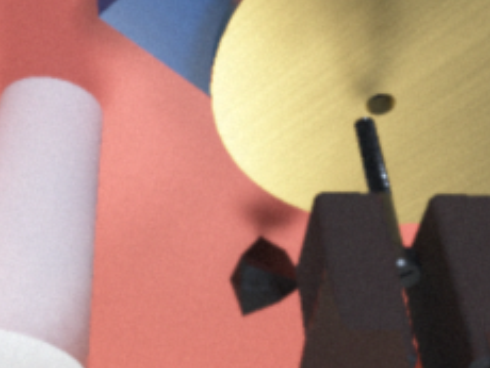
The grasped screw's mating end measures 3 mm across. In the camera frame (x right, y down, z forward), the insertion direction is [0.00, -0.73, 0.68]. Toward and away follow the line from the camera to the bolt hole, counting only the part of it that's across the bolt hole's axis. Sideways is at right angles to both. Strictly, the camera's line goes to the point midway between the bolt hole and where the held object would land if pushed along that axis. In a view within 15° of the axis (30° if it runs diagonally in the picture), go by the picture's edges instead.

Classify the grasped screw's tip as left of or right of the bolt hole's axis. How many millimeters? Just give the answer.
3 mm left
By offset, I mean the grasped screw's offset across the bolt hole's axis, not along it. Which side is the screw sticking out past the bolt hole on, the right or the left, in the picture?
left
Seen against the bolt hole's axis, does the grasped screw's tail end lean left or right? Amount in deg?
1.4 degrees left
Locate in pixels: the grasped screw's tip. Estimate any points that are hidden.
(364, 123)
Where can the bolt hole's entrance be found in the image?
(380, 104)
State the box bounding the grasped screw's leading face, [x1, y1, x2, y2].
[353, 115, 375, 131]
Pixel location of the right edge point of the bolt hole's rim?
(395, 100)
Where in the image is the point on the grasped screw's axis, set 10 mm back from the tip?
(376, 177)
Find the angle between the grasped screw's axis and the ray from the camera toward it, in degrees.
46.4
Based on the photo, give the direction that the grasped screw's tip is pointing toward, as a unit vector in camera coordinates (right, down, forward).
[0.02, -0.74, 0.67]
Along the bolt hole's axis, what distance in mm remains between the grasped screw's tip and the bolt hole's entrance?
3 mm
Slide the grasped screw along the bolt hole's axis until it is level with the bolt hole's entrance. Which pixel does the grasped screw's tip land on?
(360, 108)
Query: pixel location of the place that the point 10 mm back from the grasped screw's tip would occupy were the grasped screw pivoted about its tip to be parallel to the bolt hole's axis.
(378, 176)
